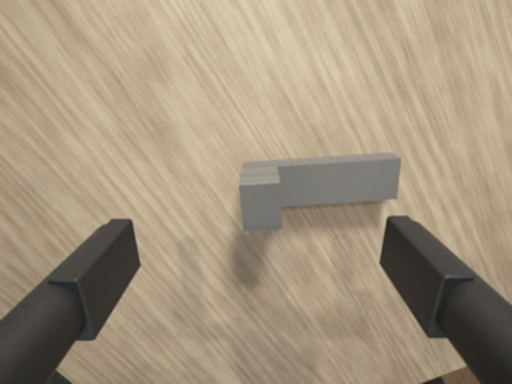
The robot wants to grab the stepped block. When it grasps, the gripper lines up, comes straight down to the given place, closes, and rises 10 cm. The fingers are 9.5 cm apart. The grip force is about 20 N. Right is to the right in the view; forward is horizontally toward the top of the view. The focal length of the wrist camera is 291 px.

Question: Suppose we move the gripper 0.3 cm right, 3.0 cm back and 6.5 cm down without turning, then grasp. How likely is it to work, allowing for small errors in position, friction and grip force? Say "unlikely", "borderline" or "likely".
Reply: borderline
